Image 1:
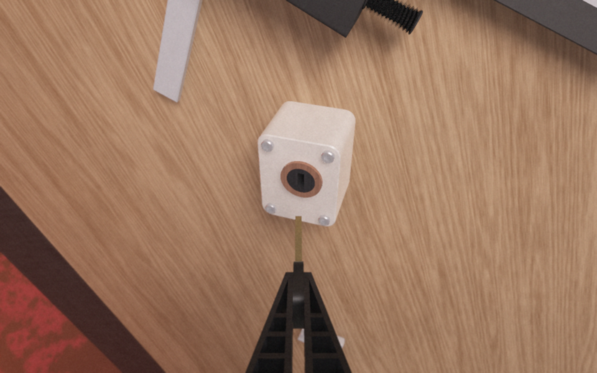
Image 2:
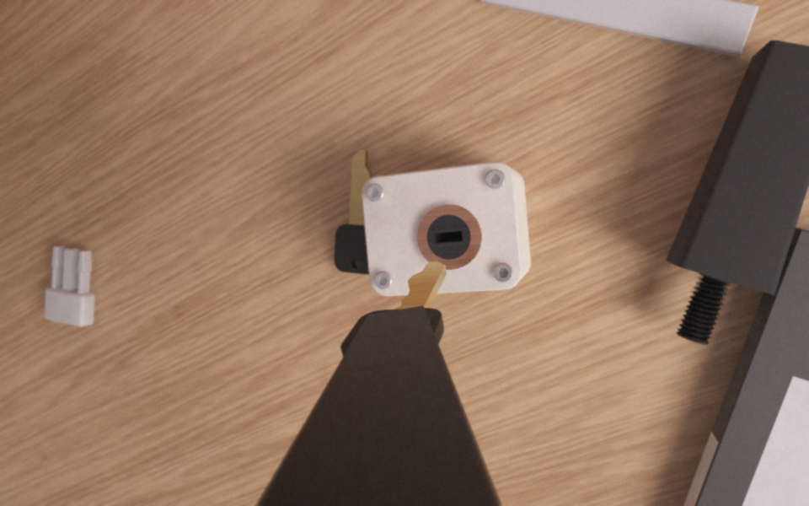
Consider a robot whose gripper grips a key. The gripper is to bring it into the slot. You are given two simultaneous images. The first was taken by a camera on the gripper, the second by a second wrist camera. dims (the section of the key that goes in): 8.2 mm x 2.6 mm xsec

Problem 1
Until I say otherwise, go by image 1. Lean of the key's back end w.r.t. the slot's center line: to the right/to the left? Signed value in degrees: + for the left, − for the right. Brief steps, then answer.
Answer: Tip at x=298, y=218
30 mm back along its center line: x=298, y=274
If it were straight, that would be at x=274, y=271
The difference has a component of 23.3 px to the right
At about 2.68 px/mm, that's 23.3 / 2.68 = 8.7 mm
Its back end leans asin(8.7 / 30) = 17° that way, so its tip points to the left
Answer: -17

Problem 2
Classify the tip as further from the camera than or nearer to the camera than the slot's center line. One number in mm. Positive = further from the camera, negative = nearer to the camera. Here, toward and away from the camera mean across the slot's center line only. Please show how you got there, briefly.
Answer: Image 1: tip at x=298, y=218, slot at x=300, y=180
Image 2: tip at x=433, y=266, slot at x=448, y=237
Let g be the gap along the axis, d the offset away from image 1's camera, and s the offset to the right in image 1
s ≈ 6.3 mm
In image 1 it looks 14.7 mm out along the axis: 0.67 g + 0.74 d - 0.02 s = 14.7
In image 2 it looks 5.5 mm out along the axis: 0.23 g + 0.89 d + 0.4 s = 5.5
Solving: g = 25.8 mm, d = -3.3 mm
Answer: -3.3

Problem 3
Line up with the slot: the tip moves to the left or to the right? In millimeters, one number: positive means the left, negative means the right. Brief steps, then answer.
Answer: Tip at x=298, y=218, slot at x=300, y=180
Gap along the axis ≈ 25.5 mm
Pushed straight in, it lands at x=314, y=182
Its miss has a component of 13.3 px to the right
Scale that way ≈ 2.11 px/mm
Offset = 13.3 / 2.11 = 6.3 mm
Answer: 6.3

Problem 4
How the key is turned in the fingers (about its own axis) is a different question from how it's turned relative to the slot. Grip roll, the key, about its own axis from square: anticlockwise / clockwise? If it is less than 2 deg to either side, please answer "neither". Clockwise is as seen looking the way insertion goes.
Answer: neither
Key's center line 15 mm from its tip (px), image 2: x=420, y=289
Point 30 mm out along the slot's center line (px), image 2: x=423, y=242
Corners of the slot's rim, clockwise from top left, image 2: x=434, y=233, x=461, y=230, x=462, y=241, x=435, y=243
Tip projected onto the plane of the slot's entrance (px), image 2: x=453, y=258

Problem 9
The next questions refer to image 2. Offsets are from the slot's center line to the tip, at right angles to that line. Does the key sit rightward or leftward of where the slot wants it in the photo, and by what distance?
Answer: Rightward, 1.6 mm

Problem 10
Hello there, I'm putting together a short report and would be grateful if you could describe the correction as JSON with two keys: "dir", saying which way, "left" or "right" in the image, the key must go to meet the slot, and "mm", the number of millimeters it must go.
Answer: {"dir": "left", "mm": 1.6}
